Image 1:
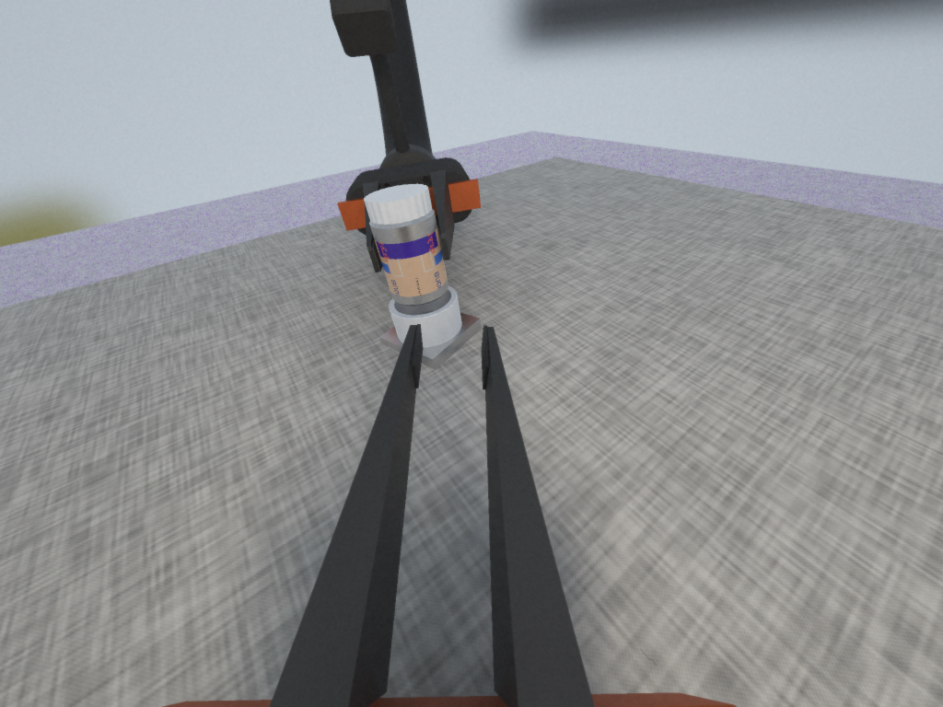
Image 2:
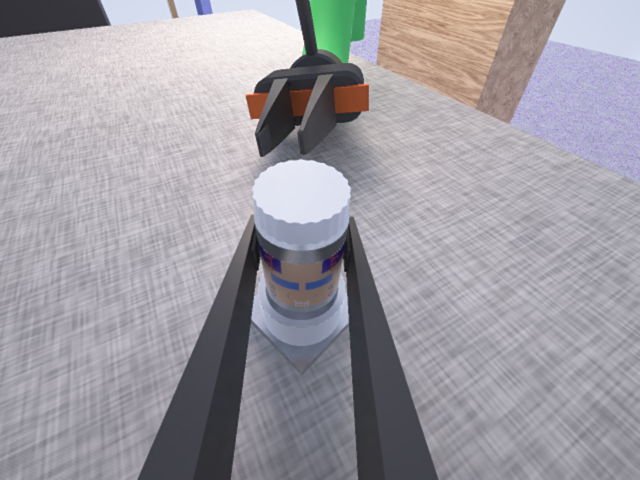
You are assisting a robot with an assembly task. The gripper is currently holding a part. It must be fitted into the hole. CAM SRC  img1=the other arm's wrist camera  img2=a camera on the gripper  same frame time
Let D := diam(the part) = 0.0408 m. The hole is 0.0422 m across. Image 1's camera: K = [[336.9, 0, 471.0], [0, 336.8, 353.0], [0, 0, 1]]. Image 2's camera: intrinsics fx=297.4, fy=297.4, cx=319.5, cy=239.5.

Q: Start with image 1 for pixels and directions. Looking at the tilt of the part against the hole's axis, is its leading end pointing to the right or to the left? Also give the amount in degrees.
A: Right, 0.1°
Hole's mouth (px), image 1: (422, 299)
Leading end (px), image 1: (420, 292)
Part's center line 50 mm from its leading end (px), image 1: (403, 221)
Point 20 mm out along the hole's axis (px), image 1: (416, 274)
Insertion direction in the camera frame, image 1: [0.12, 0.77, 0.62]
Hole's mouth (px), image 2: (302, 286)
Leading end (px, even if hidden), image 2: (302, 281)
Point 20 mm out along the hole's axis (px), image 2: (301, 266)
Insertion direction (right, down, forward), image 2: [-0.04, 0.65, 0.76]
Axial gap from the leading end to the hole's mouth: 6 mm
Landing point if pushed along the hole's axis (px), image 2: (302, 286)
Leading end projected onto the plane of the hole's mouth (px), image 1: (422, 299)
